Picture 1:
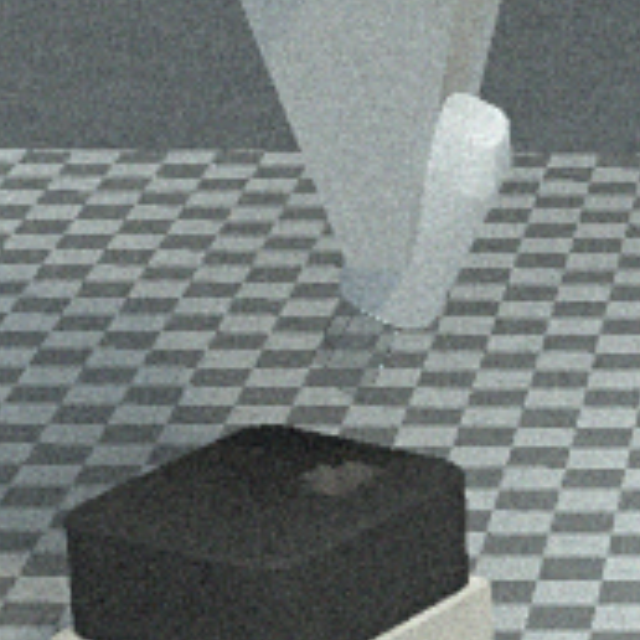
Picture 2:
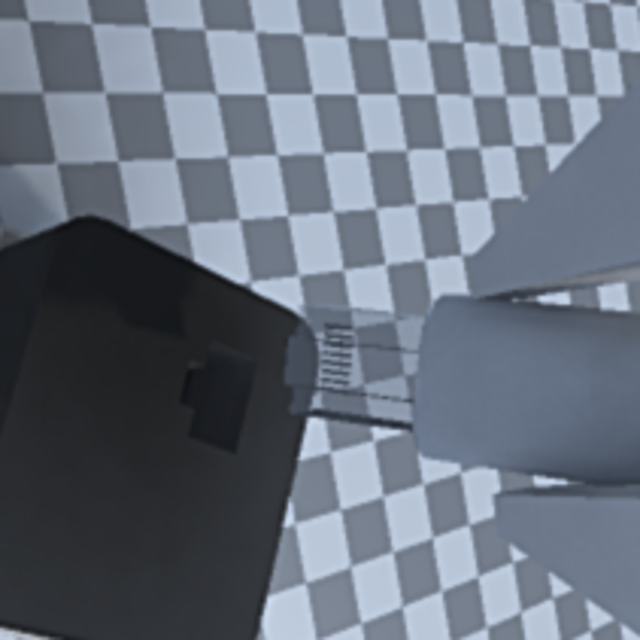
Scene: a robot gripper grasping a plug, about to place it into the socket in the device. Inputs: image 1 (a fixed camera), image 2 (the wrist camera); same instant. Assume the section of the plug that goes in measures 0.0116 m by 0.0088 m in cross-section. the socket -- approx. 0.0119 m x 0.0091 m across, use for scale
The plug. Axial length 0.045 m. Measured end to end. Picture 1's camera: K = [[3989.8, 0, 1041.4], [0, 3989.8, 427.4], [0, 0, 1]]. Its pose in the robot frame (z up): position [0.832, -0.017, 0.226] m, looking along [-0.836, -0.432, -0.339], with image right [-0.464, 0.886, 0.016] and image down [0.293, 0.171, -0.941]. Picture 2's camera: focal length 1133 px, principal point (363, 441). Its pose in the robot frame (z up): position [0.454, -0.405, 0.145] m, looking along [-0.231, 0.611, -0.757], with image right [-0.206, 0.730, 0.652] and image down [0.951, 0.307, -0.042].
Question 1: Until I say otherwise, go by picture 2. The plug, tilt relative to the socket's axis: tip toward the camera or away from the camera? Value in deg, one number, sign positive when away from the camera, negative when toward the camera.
-27
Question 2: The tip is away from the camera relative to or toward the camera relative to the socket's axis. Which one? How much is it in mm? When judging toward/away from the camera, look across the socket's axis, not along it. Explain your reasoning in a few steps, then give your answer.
Picture 2: tip at (306, 358), socket at (224, 397)
Picture 1: tip at (352, 369), socket at (343, 478)
Let g be the gap along the axis, d the offset away from picture 2's camera, and s the offset downward in picture 2
s ≈ -3.1 mm
In picture 2 it looks 9.4 mm out along the axis: 0.56 g + 0.83 d + 0.02 s = 9.4
In picture 1 it looks 14.8 mm out along the axis: 0.94 g - 0.07 d - 0.34 s = 14.8
Solving: g = 14.7 mm, d = 1.5 mm
So: Away, 1.5 mm
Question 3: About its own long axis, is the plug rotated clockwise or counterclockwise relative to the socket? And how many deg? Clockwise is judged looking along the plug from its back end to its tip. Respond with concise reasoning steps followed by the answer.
Across its tip, its midline runs from (301, 410) to (310, 304)
Matched to the socket, that would run from (293, 408) to (318, 308)
So it's rolled about 23° counterclockwise
So: Counterclockwise, 23°
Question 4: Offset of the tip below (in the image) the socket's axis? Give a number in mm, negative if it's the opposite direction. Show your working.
Tip at (306, 358), socket at (224, 397)
Gap along the axis ≈ 14.8 mm
Pushed straight in, it lands at (229, 370)
Its miss has a component of 26.1 px up in the image
Scale that way ≈ 8.49 px/mm
Offset = 26.1 / 8.49 = 3.1 mm
So: -3.1
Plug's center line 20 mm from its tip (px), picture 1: (405, 260)
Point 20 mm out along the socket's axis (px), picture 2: (330, 383)
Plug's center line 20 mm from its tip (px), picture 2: (482, 381)
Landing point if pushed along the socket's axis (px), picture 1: (357, 471)
